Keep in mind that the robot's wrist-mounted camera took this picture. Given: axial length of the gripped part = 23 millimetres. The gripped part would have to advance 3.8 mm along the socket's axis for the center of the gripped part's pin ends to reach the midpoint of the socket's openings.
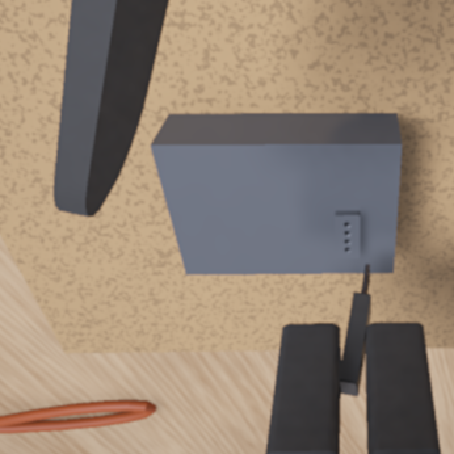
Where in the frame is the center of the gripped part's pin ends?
(367, 272)
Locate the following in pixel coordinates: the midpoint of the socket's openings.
(347, 237)
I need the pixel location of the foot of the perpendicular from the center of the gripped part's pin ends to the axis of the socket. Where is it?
(347, 251)
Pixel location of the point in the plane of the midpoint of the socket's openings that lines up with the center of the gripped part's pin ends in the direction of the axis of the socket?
(367, 258)
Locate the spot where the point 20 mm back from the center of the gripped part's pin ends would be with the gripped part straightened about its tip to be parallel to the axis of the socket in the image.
(370, 361)
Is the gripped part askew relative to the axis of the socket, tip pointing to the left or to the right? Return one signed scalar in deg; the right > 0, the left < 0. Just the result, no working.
+11
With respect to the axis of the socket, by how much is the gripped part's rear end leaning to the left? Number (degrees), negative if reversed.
+11
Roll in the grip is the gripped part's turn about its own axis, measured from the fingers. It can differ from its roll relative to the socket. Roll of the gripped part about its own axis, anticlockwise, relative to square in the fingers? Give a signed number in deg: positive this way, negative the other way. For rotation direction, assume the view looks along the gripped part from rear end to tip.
+2
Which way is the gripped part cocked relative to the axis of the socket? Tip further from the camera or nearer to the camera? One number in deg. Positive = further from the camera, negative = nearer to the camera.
-17
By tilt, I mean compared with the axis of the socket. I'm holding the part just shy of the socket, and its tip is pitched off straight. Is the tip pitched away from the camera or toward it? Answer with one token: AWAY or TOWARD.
TOWARD
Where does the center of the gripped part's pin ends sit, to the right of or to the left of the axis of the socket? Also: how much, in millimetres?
Right, 4.3 mm
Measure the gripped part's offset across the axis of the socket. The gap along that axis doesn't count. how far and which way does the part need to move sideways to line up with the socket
4.3 mm left
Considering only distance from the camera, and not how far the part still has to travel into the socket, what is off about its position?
It is too far from the camera
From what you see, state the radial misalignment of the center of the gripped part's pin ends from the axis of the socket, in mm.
7.9 mm
